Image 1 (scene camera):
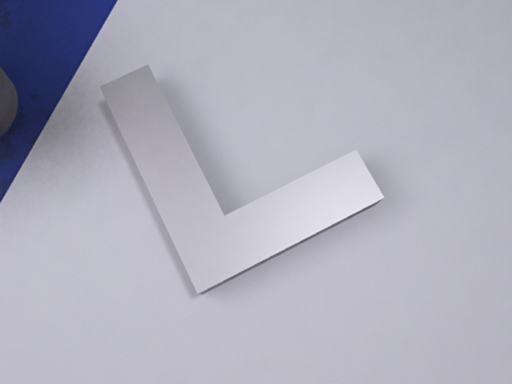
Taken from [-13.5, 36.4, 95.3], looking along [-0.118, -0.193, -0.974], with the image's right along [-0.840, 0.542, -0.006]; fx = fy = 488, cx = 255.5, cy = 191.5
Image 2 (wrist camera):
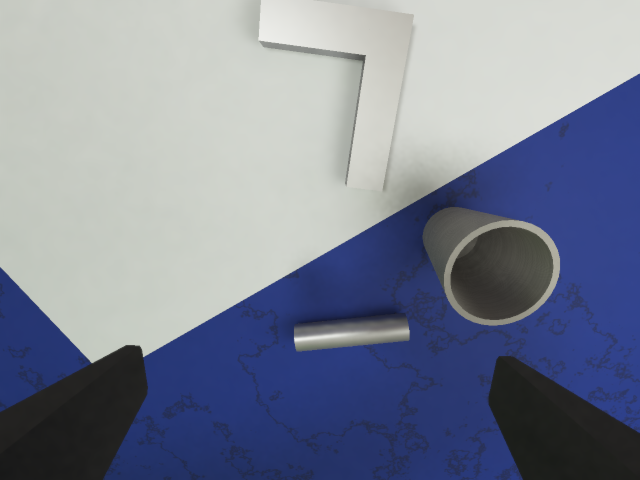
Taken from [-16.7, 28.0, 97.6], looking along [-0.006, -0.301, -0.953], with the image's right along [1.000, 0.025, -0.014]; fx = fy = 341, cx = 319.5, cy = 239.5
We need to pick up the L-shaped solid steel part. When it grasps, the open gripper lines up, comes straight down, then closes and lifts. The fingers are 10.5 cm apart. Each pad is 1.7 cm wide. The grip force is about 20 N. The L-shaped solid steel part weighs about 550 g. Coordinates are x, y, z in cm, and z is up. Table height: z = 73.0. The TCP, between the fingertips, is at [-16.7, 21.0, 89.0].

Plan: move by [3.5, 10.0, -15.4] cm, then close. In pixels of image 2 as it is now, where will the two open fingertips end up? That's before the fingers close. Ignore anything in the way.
[298, 82] and [461, 86]

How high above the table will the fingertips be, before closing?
0.6 cm

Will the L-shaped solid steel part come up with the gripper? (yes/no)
yes
